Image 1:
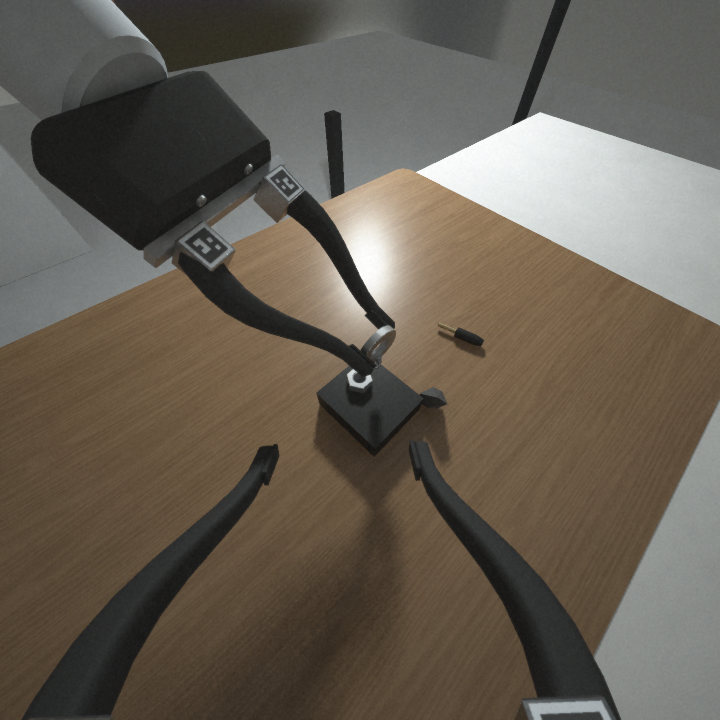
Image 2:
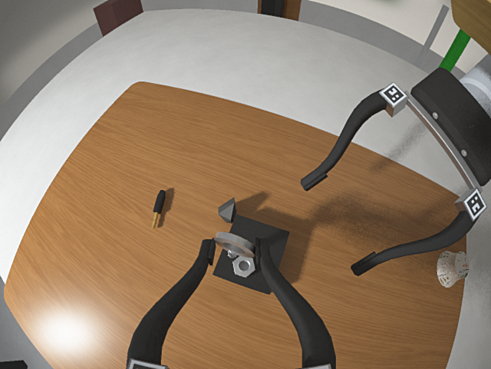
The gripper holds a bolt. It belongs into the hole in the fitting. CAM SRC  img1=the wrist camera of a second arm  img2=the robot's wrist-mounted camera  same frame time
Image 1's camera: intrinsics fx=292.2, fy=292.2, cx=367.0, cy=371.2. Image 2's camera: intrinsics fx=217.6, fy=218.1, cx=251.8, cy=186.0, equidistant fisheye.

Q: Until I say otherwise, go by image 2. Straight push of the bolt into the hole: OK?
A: Not yet. Swing the bolt's rear end 7 degrees left and 4 degrees down in the image, pivoting on its tip. Shift the bolt 9.0 mm right and 8.5 mm down in the image. Then slide it straight in.
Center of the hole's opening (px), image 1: (359, 377)
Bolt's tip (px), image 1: (375, 363)
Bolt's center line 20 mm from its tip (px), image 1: (377, 350)
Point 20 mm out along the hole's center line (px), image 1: (359, 362)
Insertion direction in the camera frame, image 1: [-0.02, 0.53, 0.85]
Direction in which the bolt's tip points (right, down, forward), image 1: [-0.02, 0.41, 0.91]
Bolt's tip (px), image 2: (232, 253)
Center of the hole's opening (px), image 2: (243, 265)
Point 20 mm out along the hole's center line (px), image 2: (243, 262)
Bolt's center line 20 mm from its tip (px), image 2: (234, 247)
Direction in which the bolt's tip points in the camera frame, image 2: [-0.15, 0.51, 0.85]
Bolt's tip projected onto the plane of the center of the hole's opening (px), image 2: (233, 255)
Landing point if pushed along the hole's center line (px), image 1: (375, 372)
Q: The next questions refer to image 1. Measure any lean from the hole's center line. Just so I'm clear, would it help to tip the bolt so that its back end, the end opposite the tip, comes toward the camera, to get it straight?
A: No
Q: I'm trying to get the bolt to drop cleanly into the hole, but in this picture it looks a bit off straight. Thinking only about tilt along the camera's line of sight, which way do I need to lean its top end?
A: Away from the camera
